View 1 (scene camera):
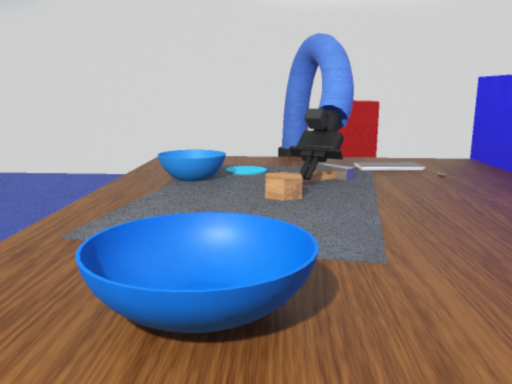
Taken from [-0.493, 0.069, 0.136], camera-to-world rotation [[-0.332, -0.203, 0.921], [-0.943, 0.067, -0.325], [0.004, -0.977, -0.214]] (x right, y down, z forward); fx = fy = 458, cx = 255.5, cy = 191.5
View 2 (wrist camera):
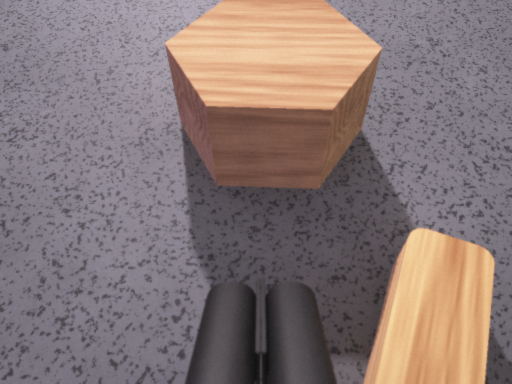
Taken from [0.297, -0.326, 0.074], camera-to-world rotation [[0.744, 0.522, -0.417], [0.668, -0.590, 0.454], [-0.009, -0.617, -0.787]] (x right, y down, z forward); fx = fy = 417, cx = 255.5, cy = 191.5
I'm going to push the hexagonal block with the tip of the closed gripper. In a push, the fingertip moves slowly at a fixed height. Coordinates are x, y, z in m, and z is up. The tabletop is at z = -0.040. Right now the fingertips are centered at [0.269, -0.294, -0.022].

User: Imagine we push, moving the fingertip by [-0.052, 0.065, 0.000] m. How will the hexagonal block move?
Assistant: It slides along with almost no turn.

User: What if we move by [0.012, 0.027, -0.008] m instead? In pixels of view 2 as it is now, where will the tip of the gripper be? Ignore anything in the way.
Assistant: [357, 266]

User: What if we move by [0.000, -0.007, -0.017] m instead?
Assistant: [243, 340]

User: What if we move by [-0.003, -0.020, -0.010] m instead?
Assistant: [196, 364]

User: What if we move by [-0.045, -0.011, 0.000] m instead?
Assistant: [114, 222]

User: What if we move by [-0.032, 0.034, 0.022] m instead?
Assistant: [256, 99]
